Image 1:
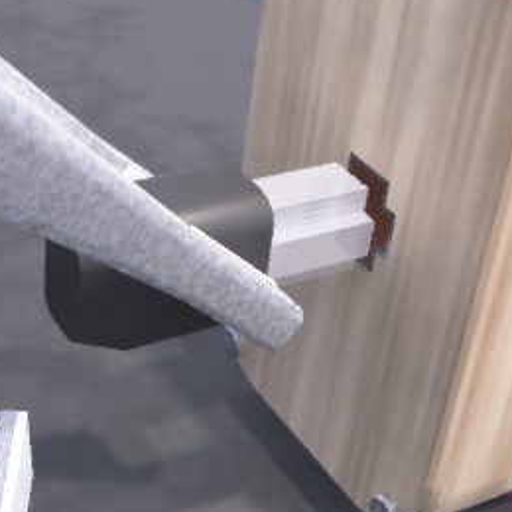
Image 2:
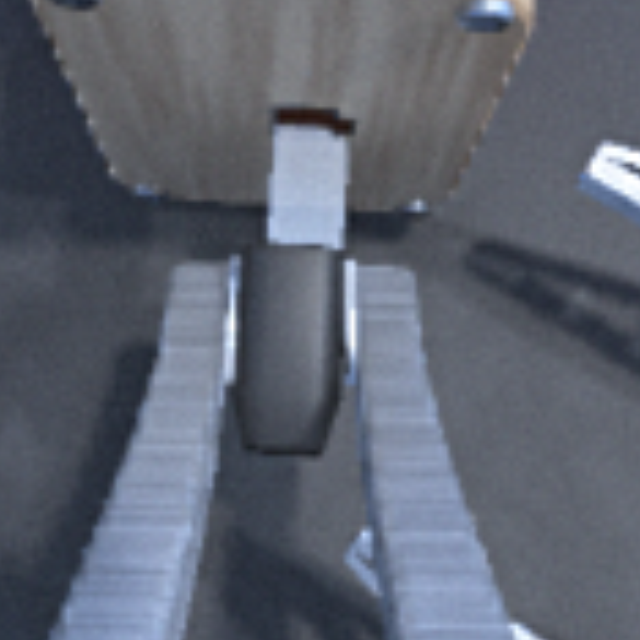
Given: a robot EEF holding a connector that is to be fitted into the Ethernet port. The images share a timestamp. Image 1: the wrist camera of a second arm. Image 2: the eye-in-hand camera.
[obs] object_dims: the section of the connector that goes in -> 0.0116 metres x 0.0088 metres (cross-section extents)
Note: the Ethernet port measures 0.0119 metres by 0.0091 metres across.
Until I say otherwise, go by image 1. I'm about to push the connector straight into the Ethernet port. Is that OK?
Yes. It's lined up and straight, so guide it straight in.
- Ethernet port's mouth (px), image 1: (361, 212)
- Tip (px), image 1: (346, 215)
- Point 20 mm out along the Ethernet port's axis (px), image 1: (222, 244)
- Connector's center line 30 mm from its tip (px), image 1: (129, 265)
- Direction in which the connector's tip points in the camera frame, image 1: [0.88, -0.20, 0.44]
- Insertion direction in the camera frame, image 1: [0.88, -0.20, 0.44]
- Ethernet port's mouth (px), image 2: (304, 123)
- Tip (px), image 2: (302, 140)
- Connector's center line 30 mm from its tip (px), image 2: (287, 381)
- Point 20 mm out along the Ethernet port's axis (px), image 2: (294, 281)
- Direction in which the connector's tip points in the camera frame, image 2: [0.06, -0.98, 0.19]
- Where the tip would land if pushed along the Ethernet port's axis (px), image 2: (303, 123)
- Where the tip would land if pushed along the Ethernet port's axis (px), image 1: (360, 211)
